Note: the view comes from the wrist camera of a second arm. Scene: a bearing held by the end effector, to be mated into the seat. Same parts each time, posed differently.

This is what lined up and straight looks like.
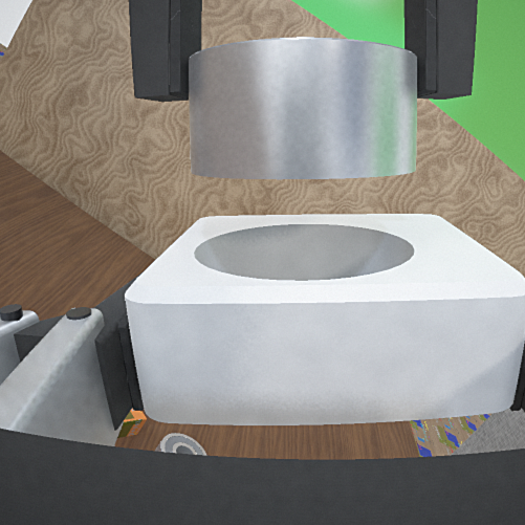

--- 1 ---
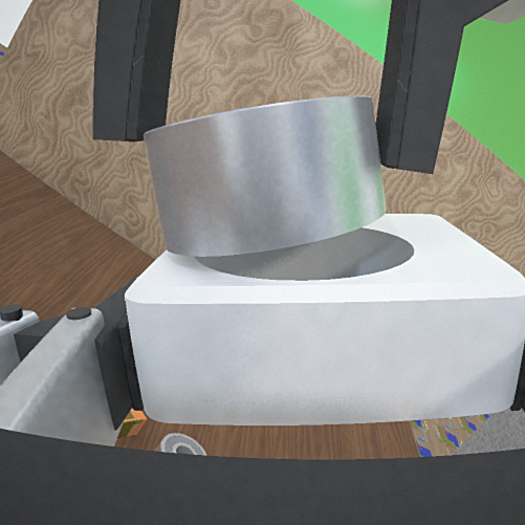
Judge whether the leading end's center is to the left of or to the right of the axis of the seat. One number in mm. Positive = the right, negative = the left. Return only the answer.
-5.5
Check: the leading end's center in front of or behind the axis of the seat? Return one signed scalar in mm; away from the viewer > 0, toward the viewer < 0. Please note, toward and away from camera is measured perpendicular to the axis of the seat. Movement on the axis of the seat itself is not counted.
-1.6
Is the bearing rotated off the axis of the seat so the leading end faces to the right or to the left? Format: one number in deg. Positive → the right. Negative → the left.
+8
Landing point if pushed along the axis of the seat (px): (275, 248)

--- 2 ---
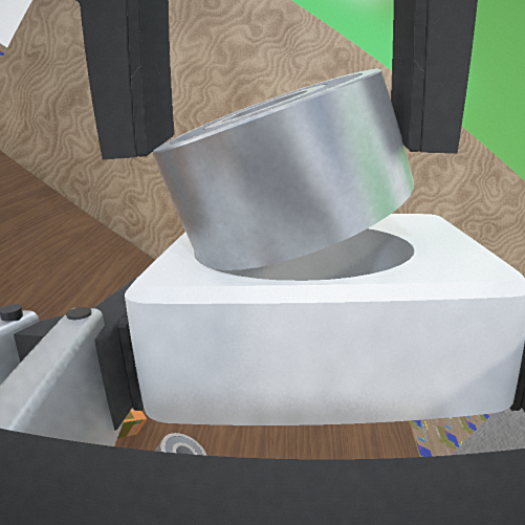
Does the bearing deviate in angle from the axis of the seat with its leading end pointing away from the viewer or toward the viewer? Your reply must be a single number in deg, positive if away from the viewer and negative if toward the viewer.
+7
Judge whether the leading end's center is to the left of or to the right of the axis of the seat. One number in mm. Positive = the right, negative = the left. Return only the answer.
-0.1
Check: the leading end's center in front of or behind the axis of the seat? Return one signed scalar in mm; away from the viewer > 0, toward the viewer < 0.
-3.3
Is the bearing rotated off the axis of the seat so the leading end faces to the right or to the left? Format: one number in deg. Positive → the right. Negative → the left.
+19
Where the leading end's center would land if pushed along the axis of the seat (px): (303, 250)

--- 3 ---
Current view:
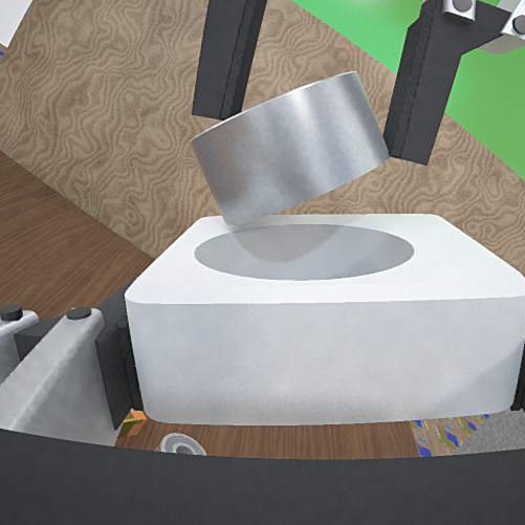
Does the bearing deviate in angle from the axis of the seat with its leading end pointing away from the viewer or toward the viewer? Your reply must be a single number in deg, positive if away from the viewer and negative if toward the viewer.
+1
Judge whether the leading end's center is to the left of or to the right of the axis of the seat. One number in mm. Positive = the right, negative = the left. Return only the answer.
+0.6
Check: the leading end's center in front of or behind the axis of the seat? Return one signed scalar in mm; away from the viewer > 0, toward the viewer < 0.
+22.5
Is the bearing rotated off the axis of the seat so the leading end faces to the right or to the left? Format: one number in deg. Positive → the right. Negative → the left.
+22
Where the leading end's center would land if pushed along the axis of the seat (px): (306, 222)

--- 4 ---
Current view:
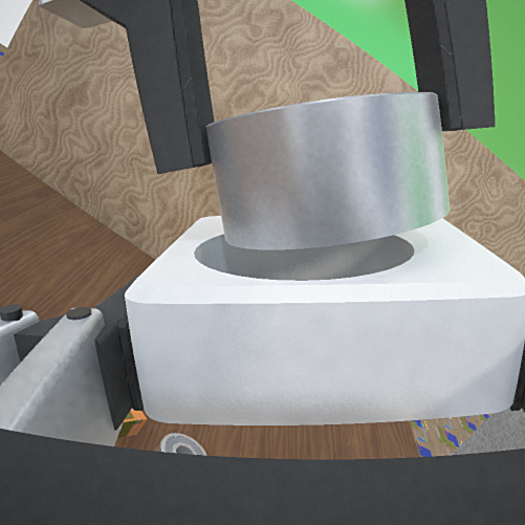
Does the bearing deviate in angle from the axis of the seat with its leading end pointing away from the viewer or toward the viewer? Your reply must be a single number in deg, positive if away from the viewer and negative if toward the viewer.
-1
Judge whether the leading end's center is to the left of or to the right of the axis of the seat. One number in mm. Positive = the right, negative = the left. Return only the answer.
+6.2
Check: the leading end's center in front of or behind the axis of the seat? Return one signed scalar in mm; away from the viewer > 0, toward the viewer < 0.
-2.3
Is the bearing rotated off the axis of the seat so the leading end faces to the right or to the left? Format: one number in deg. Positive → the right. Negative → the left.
+8
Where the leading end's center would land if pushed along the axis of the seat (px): (336, 248)

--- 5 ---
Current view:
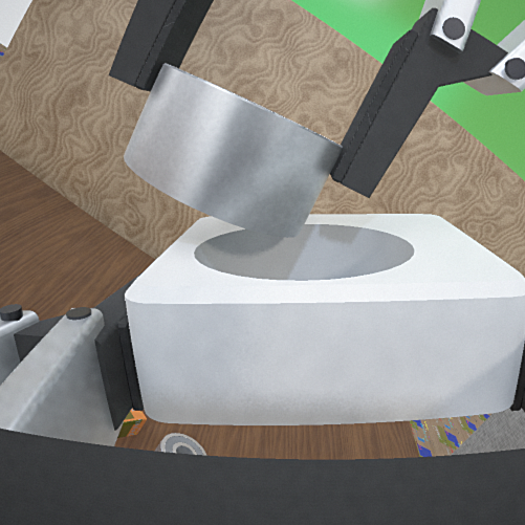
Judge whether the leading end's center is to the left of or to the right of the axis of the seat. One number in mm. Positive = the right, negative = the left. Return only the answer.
-18.2
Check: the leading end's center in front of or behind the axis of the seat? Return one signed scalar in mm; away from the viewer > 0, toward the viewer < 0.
+13.9
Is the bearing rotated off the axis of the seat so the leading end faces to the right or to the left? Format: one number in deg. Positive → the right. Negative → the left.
-27
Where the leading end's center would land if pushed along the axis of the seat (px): (215, 233)

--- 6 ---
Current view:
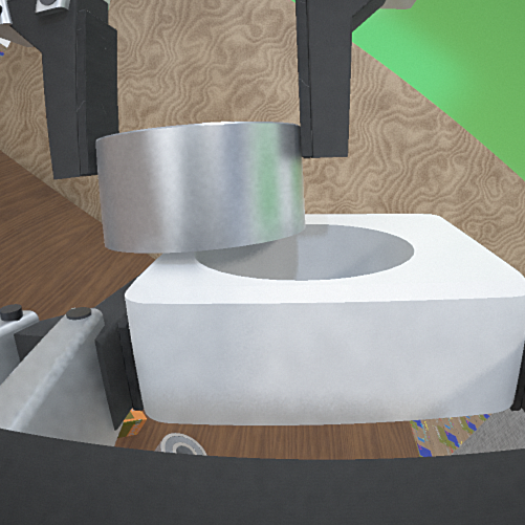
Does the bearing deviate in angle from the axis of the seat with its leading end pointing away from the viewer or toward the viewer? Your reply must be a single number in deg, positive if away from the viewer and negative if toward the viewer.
-4
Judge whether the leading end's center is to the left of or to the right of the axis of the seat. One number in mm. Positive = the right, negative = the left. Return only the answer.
-19.8
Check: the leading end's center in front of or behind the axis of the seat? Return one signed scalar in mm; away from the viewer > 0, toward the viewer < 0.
+7.9
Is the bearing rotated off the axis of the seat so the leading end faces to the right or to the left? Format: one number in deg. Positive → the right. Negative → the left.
+2
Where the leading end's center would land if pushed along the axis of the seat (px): (205, 240)

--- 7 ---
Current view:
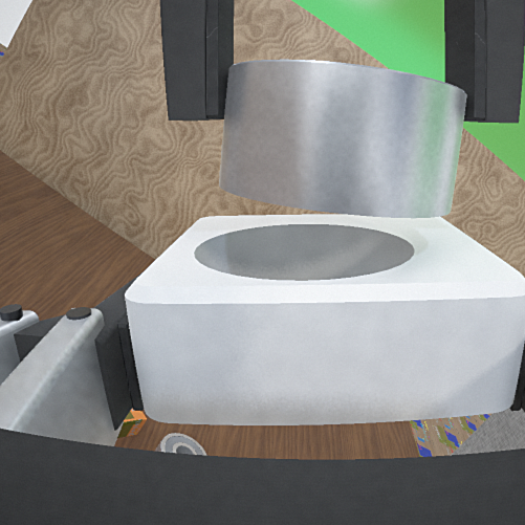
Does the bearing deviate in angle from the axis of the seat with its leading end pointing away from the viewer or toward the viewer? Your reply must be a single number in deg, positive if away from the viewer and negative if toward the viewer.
0
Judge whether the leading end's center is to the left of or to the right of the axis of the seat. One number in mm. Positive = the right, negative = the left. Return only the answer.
+5.9
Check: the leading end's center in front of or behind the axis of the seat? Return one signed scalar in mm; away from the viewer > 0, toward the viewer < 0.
-3.8
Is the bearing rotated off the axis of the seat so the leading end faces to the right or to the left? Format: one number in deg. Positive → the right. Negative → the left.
-6
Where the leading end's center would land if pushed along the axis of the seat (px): (335, 251)
